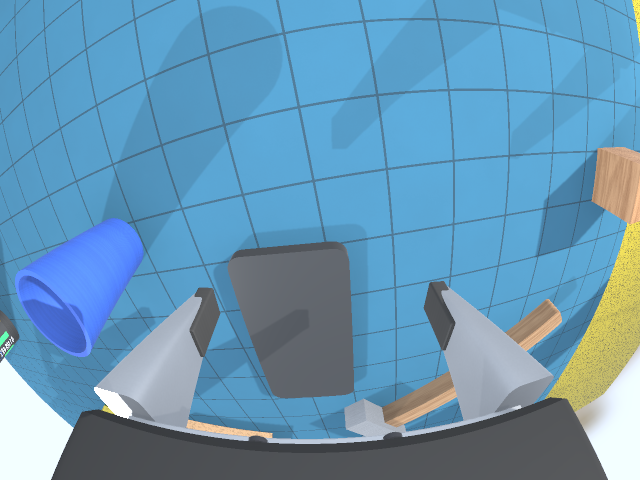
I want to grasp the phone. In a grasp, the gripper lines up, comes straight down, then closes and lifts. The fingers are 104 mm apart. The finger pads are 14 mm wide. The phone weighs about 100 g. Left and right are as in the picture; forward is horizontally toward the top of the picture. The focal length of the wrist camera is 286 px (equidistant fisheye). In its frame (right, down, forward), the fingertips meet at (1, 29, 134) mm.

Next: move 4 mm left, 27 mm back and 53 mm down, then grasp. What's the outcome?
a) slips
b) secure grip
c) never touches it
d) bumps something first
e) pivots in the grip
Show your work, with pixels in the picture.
Open fingertips: (239, 282) and (388, 278)
Their height above the table: 3 mm
Way in: a finger hits the phone at (238, 297).
Answer: d
